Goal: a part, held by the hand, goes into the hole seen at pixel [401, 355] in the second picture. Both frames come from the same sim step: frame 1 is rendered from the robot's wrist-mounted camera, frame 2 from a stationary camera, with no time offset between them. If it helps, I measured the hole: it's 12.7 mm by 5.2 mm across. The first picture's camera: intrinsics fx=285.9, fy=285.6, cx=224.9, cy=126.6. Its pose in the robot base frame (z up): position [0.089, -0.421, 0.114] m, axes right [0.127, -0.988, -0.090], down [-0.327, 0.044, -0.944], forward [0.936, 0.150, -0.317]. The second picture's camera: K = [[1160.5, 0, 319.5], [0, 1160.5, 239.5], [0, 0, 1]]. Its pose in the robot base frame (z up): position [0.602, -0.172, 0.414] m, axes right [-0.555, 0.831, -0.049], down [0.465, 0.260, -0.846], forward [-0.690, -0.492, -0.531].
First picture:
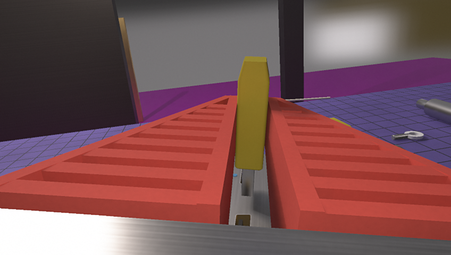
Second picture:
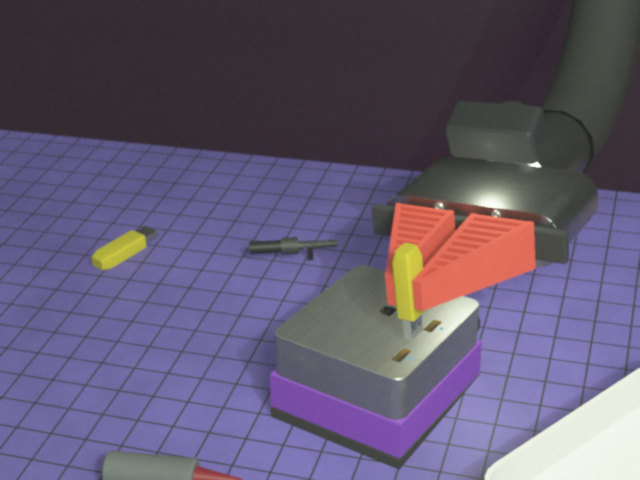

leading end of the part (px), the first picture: (247, 187)
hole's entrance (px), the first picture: (247, 175)
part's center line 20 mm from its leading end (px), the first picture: (250, 141)
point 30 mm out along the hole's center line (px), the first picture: (241, 112)
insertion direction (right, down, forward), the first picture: [0.10, 0.92, 0.38]
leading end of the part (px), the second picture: (413, 334)
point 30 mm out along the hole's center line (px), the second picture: (402, 304)
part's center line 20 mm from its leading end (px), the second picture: (410, 300)
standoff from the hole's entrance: 3.9 mm
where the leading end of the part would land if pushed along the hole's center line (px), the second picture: (413, 340)
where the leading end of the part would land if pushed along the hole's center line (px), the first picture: (248, 195)

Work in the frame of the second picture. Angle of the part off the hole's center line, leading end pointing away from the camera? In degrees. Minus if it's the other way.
-3

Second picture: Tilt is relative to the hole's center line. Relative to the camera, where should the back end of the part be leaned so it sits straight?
Toward the camera

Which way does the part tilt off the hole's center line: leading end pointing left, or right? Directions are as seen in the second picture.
right

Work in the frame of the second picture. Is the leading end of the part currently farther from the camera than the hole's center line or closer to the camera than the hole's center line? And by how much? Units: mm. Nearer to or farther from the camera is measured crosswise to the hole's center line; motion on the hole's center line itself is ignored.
13.6 mm farther

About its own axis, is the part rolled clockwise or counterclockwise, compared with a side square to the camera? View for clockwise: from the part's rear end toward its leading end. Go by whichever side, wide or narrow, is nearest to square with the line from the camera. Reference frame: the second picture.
clockwise

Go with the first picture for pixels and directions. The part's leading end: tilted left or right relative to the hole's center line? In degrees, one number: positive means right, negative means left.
-7

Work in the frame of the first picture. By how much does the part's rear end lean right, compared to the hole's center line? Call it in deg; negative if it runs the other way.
7
